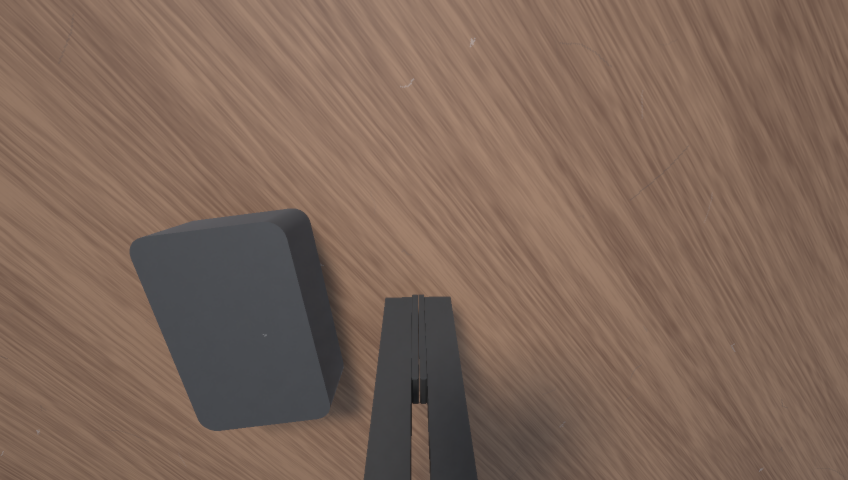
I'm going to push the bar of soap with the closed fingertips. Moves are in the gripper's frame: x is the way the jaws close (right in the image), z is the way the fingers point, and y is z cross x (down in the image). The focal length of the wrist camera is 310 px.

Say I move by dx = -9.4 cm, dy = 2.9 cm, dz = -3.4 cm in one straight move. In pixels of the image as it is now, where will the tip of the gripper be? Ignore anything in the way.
[142, 445]

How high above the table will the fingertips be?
3.4 cm

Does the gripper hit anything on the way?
Yes.

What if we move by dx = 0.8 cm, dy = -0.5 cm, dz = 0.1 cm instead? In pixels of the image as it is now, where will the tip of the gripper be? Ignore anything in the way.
[437, 294]

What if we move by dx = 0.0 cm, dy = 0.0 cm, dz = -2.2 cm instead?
[418, 351]

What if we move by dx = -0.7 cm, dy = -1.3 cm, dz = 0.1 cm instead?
[399, 280]

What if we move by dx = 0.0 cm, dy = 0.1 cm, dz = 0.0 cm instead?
[418, 307]

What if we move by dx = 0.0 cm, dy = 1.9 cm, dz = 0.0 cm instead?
[418, 339]

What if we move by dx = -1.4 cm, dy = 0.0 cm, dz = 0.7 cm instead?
[383, 294]
